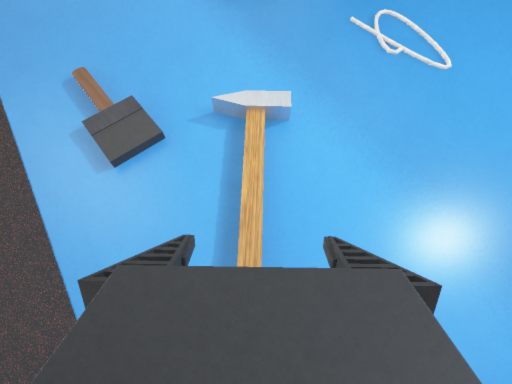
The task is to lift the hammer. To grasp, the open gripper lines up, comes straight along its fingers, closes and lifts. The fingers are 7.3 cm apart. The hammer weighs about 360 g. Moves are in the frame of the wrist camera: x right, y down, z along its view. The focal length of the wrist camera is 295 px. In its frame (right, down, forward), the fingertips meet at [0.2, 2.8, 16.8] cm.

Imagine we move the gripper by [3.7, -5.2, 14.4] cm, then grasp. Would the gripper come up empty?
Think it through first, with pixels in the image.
Open fingertips: [258, 169] and [327, 169]
Their height above the table: 0.7 cm
Way in: a finger hits the hammer at [253, 178].
Answer: Yes.
